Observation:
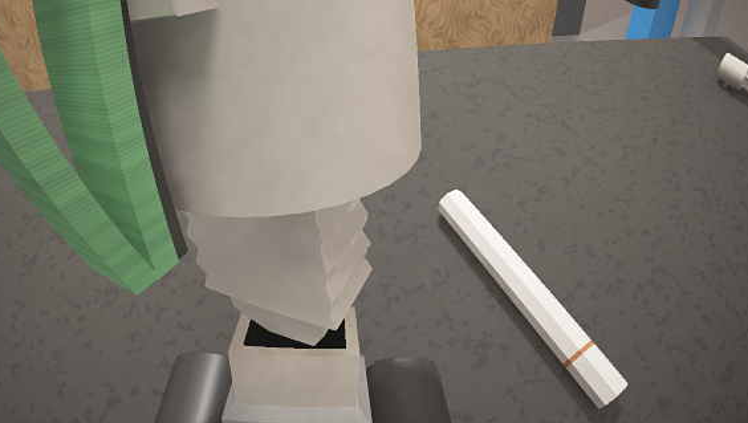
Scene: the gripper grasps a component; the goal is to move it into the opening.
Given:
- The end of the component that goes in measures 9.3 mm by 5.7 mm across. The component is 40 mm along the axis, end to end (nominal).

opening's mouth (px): (296, 329)
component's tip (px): (298, 327)
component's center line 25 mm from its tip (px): (247, 73)
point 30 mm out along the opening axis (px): (290, 31)
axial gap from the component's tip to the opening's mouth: 2 mm
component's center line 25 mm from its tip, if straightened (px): (293, 63)
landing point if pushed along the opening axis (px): (299, 344)
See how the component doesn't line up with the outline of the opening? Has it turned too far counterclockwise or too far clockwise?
clockwise
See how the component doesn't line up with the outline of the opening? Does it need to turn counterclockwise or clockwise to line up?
counterclockwise
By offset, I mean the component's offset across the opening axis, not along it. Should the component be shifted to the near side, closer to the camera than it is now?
No
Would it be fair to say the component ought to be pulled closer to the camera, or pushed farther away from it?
pushed
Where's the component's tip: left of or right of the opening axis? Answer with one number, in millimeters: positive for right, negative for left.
0
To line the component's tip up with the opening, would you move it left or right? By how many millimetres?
0 mm
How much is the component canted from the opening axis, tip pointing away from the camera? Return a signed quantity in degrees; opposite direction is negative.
12
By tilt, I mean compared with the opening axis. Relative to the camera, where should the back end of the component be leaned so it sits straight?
Away from the camera
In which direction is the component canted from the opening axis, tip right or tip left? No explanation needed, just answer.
right
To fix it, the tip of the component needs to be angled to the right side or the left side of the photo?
It needs to be angled to the left side.
